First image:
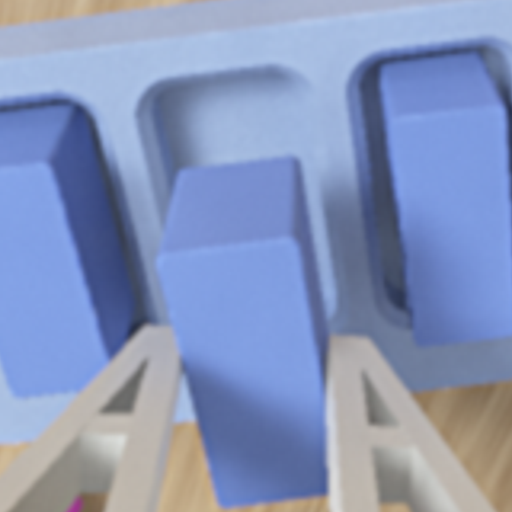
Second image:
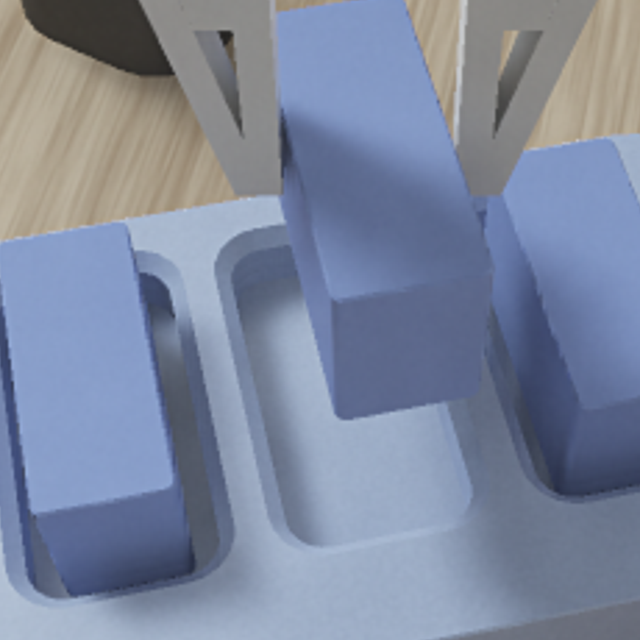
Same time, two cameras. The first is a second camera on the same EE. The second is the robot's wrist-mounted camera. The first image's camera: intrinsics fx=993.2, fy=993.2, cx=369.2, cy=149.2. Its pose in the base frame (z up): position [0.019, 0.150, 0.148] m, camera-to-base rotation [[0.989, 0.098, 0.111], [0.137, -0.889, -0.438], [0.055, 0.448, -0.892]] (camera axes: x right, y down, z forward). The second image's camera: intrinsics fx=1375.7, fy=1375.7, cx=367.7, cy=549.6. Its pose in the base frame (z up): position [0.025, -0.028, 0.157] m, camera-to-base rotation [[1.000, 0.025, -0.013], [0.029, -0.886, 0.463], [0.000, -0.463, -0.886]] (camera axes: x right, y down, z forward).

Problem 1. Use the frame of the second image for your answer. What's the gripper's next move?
Move the gripped component 0.29 cm left. Then guide it straight in.
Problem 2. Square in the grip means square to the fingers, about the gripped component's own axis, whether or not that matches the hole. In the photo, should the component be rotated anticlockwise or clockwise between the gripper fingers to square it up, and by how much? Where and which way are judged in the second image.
It should be rotated 13° clockwise between the fingers.
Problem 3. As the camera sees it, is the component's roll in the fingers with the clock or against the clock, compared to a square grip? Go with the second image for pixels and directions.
against the clock
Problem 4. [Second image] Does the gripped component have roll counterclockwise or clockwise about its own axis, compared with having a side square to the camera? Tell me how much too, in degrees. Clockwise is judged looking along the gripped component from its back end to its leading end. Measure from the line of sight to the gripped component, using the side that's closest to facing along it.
counterclockwise, 13 degrees
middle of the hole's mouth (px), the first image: [248, 219]
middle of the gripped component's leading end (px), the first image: [262, 285]
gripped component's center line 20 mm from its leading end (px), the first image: [255, 381]
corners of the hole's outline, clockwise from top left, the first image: [142, 93], [300, 73], [340, 329], [202, 346]
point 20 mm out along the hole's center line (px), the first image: [240, 294]
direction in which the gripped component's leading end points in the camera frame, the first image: [-0.06, -0.45, 0.89]
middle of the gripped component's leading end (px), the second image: [369, 269]
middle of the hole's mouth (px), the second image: [345, 370]
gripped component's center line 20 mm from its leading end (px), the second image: [369, 140]
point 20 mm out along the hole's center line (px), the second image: [343, 266]
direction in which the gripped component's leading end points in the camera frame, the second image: [0.00, 0.46, 0.89]
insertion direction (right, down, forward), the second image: [0.00, 0.46, 0.89]
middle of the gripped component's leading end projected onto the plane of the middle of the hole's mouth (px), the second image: [369, 365]
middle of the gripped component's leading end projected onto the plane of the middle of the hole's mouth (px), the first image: [267, 216]
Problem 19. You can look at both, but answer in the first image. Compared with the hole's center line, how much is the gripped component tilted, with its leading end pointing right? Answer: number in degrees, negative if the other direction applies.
0
